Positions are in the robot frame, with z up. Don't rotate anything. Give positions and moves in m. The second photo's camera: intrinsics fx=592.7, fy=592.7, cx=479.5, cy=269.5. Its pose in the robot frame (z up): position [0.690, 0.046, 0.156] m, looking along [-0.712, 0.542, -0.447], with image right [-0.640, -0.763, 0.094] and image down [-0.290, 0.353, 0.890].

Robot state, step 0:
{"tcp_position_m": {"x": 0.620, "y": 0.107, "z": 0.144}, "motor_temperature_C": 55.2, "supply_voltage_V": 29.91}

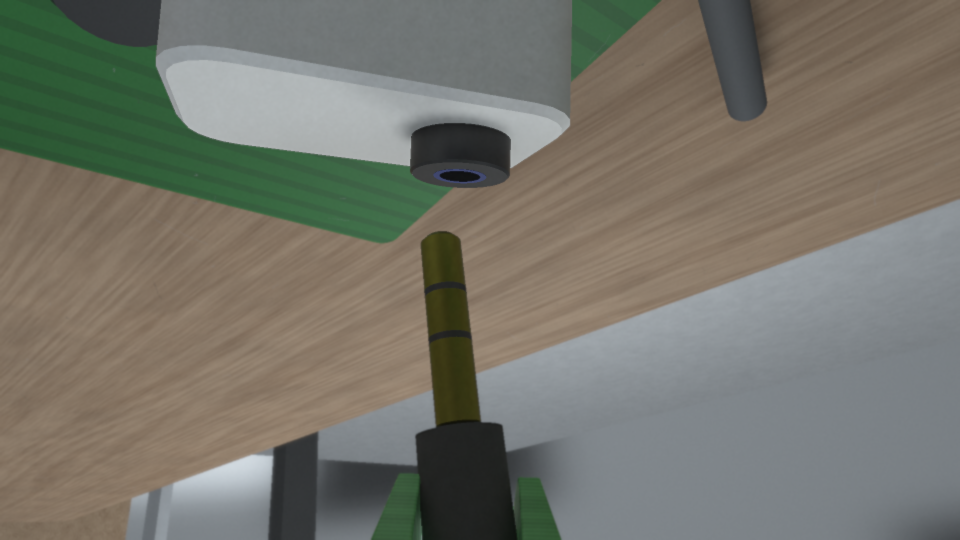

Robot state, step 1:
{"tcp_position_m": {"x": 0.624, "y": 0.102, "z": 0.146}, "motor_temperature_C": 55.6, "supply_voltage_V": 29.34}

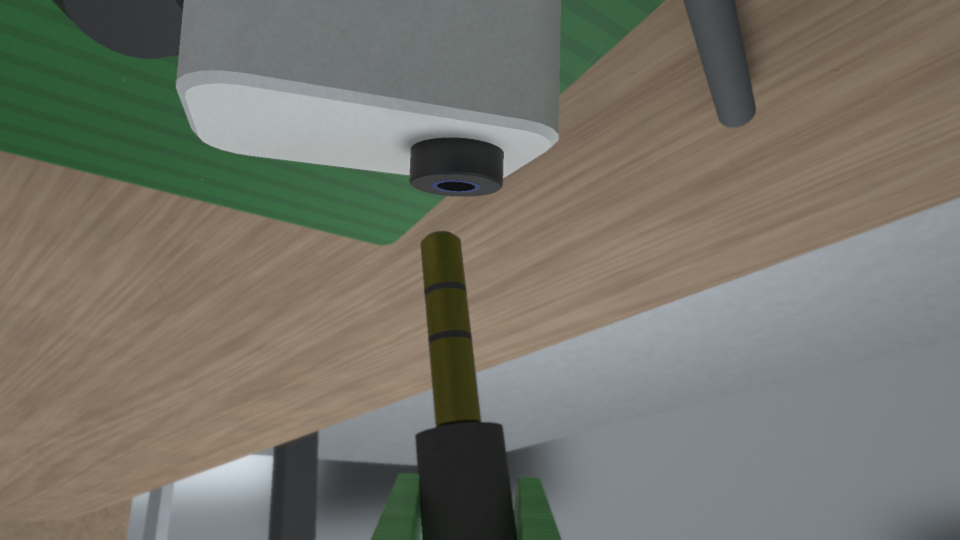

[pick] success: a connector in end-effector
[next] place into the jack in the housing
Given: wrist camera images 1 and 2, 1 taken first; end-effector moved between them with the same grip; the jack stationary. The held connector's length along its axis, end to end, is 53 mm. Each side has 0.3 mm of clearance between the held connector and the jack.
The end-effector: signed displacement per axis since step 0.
{"x": 0.004, "y": -0.005, "z": 0.002}

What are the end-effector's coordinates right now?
{"x": 0.624, "y": 0.102, "z": 0.146}

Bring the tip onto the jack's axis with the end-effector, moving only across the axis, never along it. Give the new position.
{"x": 0.614, "y": 0.108, "z": 0.142}
